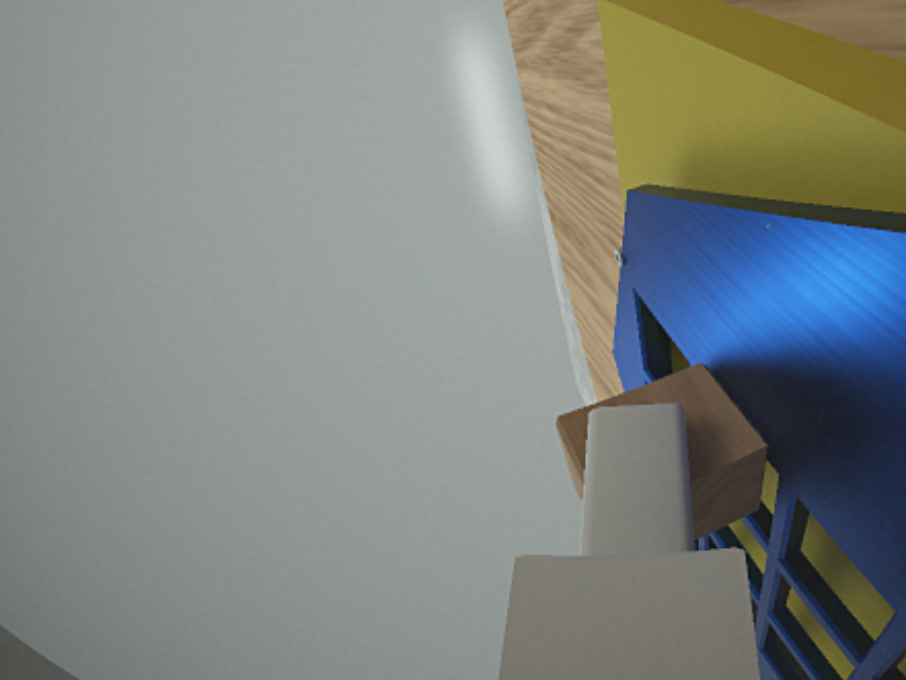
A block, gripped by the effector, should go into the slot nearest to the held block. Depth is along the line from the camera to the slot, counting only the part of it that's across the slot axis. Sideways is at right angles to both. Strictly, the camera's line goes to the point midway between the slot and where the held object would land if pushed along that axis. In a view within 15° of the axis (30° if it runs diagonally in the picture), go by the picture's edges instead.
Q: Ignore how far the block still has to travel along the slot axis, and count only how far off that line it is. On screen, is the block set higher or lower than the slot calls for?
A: higher
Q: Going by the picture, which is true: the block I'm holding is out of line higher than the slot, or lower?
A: higher
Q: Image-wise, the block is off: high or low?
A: High
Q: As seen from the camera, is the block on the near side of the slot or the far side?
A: near
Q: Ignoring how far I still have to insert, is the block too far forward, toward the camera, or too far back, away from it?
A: It's too far forward.
